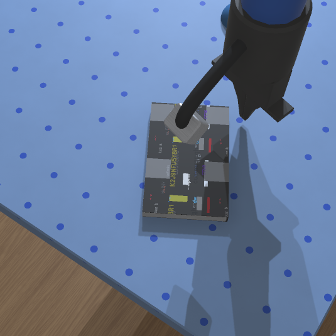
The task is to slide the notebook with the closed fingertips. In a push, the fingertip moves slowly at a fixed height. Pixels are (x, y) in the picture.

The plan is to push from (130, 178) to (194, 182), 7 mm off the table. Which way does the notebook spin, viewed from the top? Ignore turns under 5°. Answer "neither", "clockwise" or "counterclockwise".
counterclockwise
